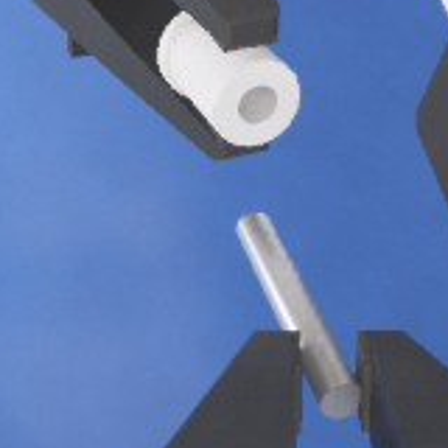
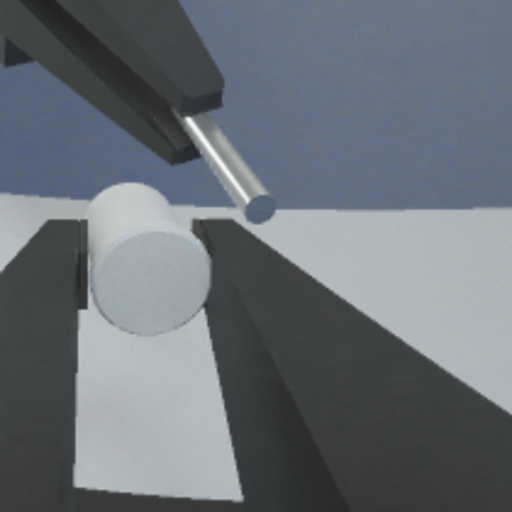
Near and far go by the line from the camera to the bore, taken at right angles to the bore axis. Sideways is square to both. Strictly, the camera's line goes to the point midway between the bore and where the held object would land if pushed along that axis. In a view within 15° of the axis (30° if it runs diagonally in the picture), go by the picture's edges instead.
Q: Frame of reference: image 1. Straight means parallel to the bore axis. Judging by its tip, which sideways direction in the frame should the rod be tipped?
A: Left

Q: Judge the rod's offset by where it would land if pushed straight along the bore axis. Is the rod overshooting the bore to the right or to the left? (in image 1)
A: left

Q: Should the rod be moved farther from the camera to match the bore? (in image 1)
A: No

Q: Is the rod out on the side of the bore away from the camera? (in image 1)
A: Yes

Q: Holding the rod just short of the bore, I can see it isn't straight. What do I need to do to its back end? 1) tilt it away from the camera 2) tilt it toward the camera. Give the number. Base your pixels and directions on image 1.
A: 1

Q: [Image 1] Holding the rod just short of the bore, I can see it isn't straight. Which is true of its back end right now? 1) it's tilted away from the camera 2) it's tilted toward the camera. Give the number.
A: 2

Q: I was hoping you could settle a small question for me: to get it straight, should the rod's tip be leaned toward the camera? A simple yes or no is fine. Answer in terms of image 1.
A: Yes
